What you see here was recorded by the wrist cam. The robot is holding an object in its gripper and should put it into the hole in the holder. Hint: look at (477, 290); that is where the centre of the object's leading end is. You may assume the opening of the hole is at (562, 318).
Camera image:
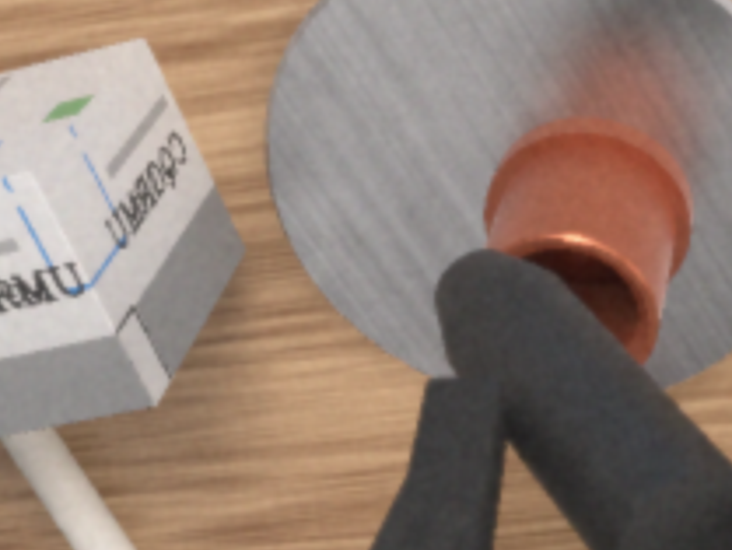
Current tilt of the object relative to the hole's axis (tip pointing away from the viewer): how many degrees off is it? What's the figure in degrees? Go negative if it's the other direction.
13

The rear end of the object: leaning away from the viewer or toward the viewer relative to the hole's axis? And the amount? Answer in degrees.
Toward, 13 deg

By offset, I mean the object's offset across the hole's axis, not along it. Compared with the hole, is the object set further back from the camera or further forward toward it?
Further forward

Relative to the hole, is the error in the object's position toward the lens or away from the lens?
Toward the lens

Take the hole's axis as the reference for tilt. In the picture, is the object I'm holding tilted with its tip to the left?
Yes

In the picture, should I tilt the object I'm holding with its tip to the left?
No
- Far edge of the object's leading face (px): (471, 331)
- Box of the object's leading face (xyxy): [434, 248, 520, 331]
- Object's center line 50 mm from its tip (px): (689, 540)
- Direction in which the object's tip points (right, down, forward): [-0.47, -0.38, 0.79]
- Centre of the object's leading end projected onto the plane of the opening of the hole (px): (487, 261)
